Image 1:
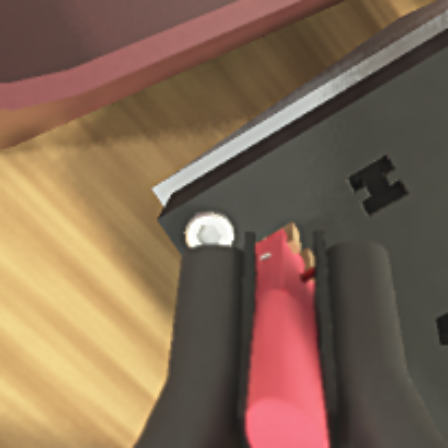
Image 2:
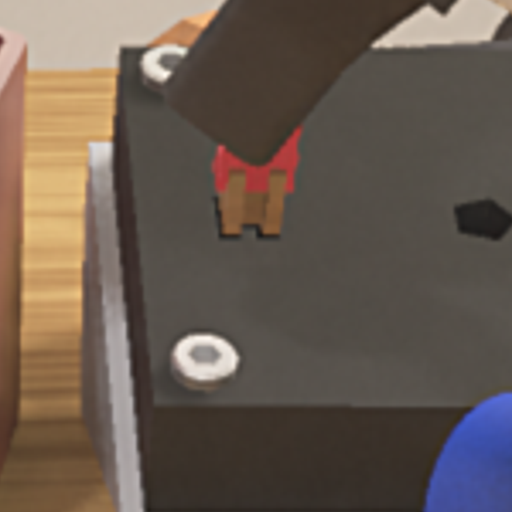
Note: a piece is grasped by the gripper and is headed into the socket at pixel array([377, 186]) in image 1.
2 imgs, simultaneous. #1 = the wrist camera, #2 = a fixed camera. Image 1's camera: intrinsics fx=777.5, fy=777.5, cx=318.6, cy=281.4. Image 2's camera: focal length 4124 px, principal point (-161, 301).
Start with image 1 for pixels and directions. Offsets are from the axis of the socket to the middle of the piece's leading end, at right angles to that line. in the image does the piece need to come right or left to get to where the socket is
right

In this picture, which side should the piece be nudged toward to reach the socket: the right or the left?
It should be nudged toward the right.

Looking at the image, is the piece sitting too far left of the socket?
Yes

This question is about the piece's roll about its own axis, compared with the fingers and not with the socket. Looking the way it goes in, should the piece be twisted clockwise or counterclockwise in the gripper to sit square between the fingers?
It should be twisted clockwise in the gripper.

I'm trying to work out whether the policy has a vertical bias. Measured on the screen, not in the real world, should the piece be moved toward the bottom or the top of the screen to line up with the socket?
Top

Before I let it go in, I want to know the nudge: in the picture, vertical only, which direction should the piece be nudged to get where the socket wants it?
Up

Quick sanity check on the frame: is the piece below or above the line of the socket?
Below
